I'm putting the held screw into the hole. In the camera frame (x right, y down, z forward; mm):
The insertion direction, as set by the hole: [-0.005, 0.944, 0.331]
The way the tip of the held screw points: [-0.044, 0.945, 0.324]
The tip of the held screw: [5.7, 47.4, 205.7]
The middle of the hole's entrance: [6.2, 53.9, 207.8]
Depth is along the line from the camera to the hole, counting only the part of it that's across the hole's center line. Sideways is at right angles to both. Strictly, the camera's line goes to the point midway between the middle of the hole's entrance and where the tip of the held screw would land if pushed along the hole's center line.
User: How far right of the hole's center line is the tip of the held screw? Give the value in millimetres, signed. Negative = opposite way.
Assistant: -0.6

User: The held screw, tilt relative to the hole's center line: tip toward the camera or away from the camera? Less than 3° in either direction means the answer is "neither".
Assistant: neither

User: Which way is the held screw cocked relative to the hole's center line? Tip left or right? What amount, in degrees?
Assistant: 2° left

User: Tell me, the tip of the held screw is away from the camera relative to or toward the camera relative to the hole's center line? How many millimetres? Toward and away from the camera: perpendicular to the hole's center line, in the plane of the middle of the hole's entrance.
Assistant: 0.2 mm away
